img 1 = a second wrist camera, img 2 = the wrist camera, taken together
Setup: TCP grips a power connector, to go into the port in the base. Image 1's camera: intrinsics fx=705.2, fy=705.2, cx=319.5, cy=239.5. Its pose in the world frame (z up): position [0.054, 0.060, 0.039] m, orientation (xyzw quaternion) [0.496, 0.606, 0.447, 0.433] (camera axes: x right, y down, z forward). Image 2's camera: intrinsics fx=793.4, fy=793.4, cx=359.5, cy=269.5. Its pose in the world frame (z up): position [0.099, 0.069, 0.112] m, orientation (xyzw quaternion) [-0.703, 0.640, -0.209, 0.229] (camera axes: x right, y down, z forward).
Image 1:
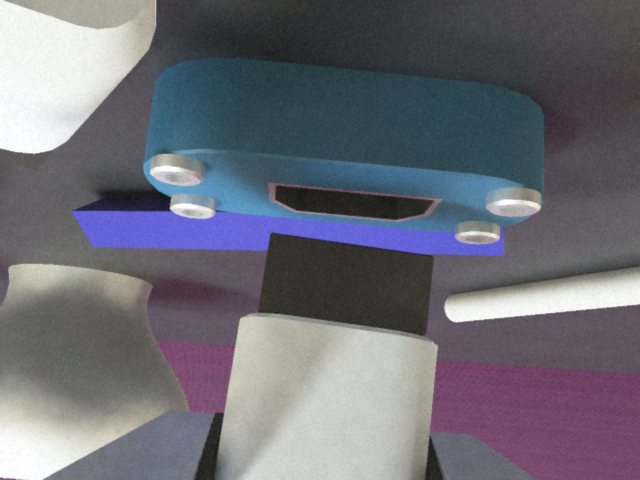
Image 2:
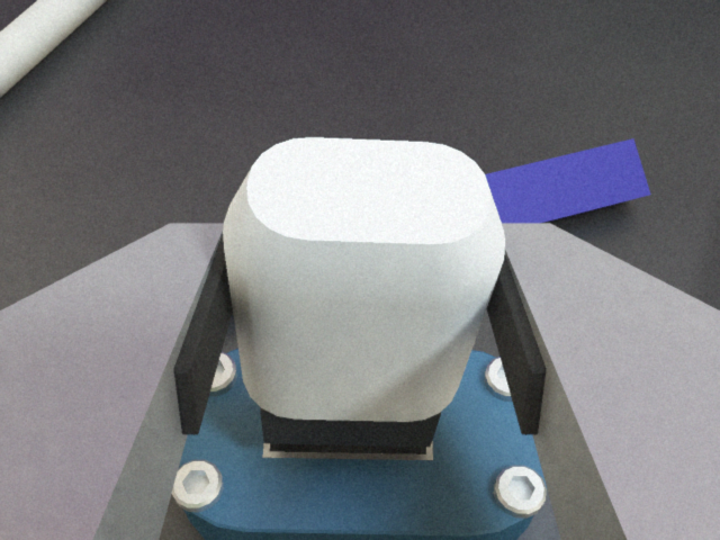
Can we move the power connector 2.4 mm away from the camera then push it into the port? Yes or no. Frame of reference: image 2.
No. Tilt the power connector's rear end 3° left, pivoting on its tip. Then make that move, and slide it straight in.
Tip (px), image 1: (348, 253)
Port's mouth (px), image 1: (350, 204)
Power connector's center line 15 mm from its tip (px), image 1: (333, 367)
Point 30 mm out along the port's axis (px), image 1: (334, 428)
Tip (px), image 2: (347, 404)
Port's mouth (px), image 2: (349, 413)
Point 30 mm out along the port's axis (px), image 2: (346, 289)
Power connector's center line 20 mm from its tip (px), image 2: (355, 324)
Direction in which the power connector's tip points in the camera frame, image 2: [-0.06, 0.57, 0.82]
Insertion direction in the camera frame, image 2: [0.00, 0.59, 0.81]
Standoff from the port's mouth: 7.5 mm
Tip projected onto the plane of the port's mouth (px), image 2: (348, 429)
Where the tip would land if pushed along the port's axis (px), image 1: (352, 199)
